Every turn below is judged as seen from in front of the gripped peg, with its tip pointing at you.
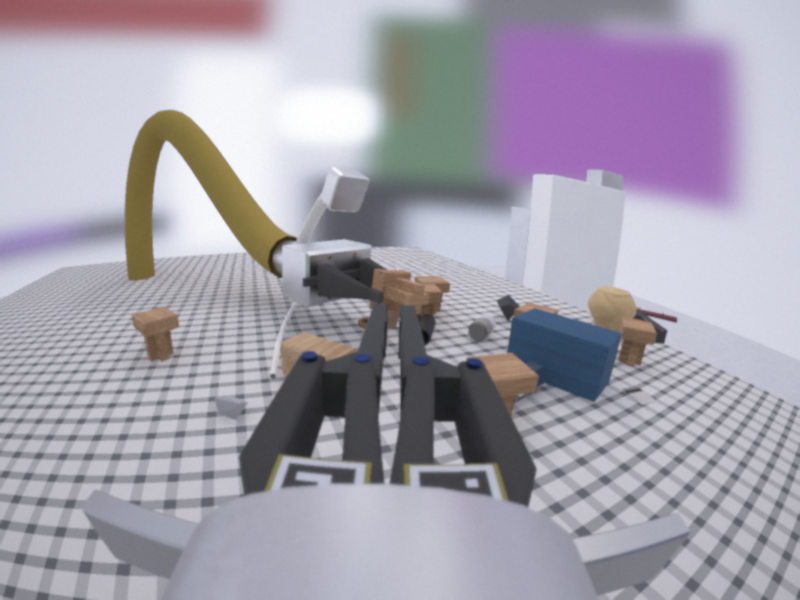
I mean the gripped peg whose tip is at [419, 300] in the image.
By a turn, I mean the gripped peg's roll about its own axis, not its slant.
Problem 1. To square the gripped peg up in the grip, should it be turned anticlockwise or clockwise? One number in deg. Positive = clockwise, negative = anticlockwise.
-8

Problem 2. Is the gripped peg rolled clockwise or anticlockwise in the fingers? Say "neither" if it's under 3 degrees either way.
clockwise
